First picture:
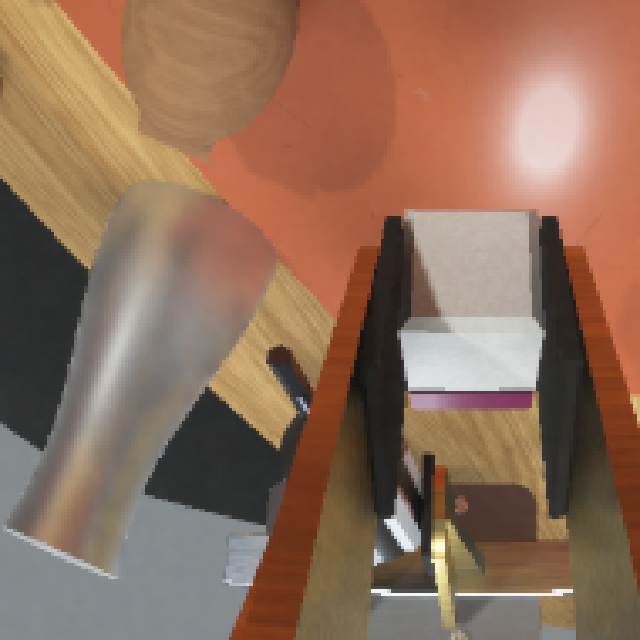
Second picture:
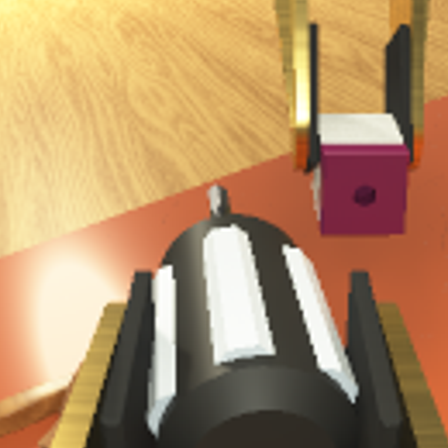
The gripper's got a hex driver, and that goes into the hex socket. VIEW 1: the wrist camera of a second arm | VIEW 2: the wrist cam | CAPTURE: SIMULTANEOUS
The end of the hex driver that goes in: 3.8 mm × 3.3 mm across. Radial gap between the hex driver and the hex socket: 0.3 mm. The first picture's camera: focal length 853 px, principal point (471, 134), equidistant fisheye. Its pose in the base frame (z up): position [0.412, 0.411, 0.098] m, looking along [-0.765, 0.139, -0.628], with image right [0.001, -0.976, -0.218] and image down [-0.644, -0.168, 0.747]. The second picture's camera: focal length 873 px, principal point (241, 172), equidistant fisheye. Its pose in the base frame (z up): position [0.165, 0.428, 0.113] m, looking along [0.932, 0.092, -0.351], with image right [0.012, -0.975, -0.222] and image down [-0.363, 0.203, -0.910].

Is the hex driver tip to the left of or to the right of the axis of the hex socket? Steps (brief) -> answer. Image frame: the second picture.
Tip at (217, 193), hex socket at (364, 195)
Gap along the axis ≈ 0.3 mm
Pushed straight in, it lands at (217, 193)
Its miss has a component of 146.5 px left
Scale that way ≈ 5.64 px/mm
Offset = 146.5 / 5.64 = 26.0 mm
Answer: Left
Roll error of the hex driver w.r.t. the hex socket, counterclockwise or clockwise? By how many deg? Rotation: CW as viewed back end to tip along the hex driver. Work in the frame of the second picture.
Hard to tell from this view: somewhere between 20° clockwise and 11° counterclockwise. I'd look again from closer, or from another side.
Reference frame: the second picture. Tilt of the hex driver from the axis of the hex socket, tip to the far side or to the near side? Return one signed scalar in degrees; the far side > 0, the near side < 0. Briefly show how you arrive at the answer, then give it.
If it were straight, the hex driver would be seen about 23° from end-on
It's seen about 21° from end-on
Its back end leans 23 - 21 = 2° to the near side, so its tip points to the far side
Answer: 2
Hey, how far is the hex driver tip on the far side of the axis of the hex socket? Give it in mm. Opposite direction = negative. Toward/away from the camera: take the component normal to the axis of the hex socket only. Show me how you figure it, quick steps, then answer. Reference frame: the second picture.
The second picture: tip at (217, 193), hex socket at (364, 195)
The first picture: tip at (278, 355), hex socket at (471, 354)
Let g be the gap along the axis, d the offset away from the second picture's camera, and s the offset to the right in the second picture
s ≈ -26.0 mm
In the second picture it looks -7.9 mm out along the axis: 0.41 g + 0.89 d + 0.18 s = -7.9
In the first picture it looks 0.6 mm out along the axis: 0.42 g - 0.9 d + 0.11 s = 0.6
Solving: g = 0.2 mm, d = -3.7 mm
Answer: -3.7
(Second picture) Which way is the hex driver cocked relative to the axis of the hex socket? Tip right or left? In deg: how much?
Left, 6°
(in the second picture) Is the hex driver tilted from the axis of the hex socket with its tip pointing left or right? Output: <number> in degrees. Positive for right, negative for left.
-6
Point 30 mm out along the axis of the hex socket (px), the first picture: (471, 430)
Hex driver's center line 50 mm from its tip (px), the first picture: (354, 478)
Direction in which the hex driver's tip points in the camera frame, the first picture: [-0.09, -0.67, -0.74]
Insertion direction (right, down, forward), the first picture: [0.00, -0.64, -0.77]
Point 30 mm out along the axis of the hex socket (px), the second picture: (388, 275)
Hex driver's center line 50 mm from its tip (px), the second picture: (240, 333)
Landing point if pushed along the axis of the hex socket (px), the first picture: (277, 354)
